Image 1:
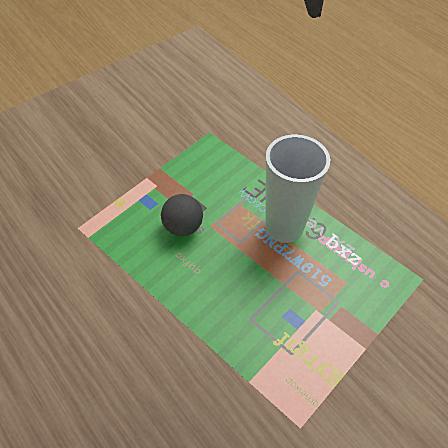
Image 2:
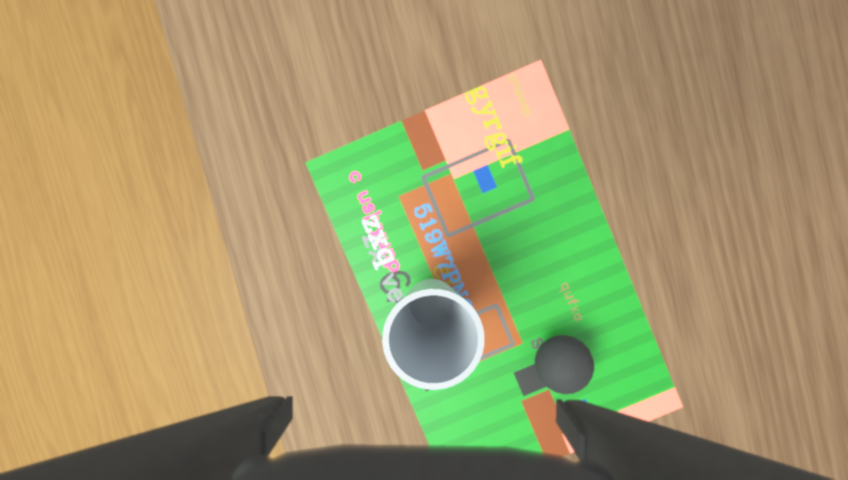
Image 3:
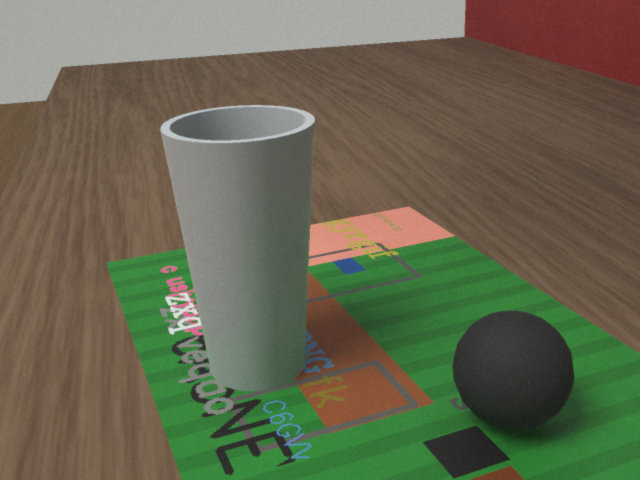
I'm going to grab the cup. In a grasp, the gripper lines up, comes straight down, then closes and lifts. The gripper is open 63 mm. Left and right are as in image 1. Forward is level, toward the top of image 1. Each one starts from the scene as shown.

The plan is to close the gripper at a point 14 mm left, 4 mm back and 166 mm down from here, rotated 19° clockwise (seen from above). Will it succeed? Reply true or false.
false

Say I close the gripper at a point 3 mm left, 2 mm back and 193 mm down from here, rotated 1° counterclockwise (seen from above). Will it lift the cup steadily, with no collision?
No

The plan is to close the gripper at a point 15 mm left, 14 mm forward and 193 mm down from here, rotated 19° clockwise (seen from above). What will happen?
It's held firmly, and lifts cleanly.
